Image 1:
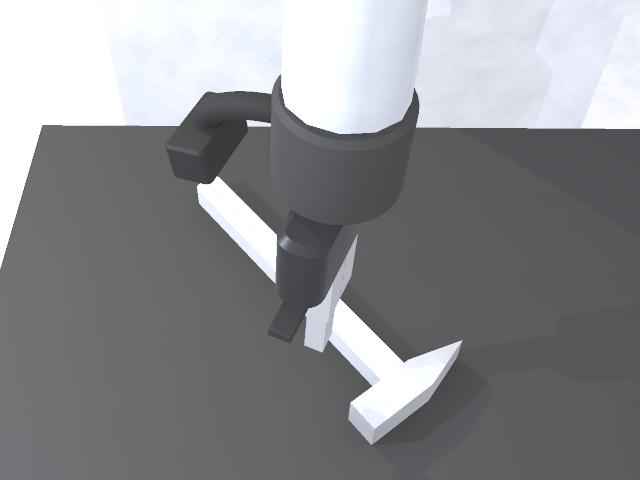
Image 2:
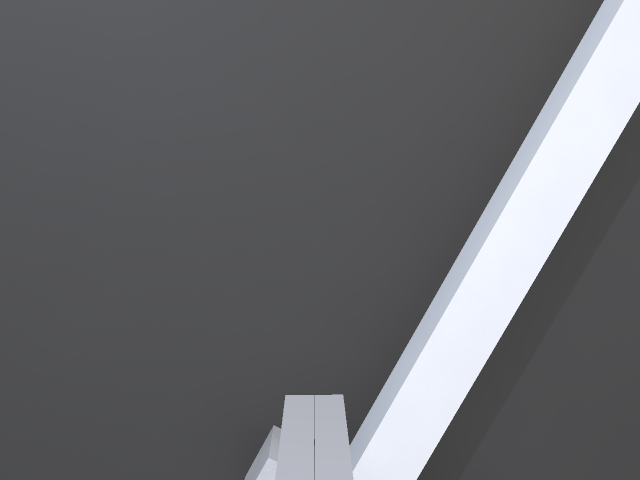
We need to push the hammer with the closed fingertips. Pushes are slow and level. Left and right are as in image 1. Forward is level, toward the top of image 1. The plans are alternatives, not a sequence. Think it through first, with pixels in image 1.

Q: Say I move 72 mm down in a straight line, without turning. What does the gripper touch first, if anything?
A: Path of the gripper's tip: (317, 339) to (314, 392)
Height above the table: 60 mm to -12 mm
After 60 mm, a finger hits the table at (323, 387).
Answer: The table

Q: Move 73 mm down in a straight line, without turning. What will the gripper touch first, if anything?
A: Path of the gripper's tip: (317, 339) to (314, 392)
Height above the table: 60 mm to -12 mm
After 61 mm, a finger hits the table at (323, 387).
Answer: The table

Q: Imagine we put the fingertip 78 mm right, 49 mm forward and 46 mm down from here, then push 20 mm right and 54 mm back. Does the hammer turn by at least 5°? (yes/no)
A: Center of mass: (385, 374)
Path: (420, 318) to (454, 383)
Looking along the push, its line passes 43 mm left of the center of mass.
Pushing on the left turns it clockwise.
Answer: yes

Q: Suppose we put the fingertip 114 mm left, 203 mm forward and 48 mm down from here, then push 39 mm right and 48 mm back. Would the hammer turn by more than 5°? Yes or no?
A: Center of mass: (385, 374)
Path: (185, 168) to (226, 210)
Looking along the push, its line passes 1 mm left of the center of mass.
That leaves almost no lever to turn it.
Answer: No

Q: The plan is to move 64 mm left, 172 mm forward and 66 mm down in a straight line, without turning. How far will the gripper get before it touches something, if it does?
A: Path of the gripper's tip: (317, 339) to (241, 209)
Height above the table: 60 mm to -6 mm
After 123 mm, a finger hits the hammer at (272, 253).
Answer: About 123 mm
